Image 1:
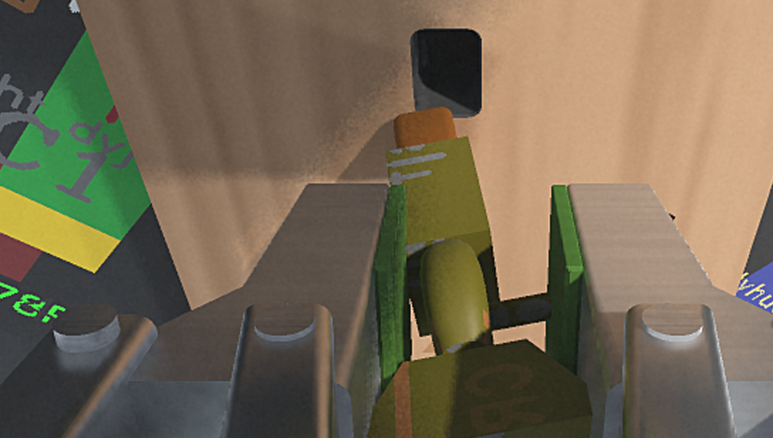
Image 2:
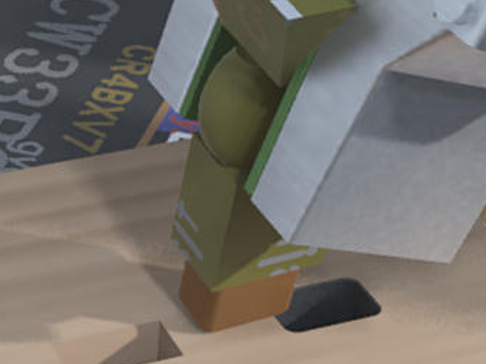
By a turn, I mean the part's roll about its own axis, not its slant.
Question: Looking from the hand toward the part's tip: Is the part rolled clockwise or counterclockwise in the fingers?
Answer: counterclockwise
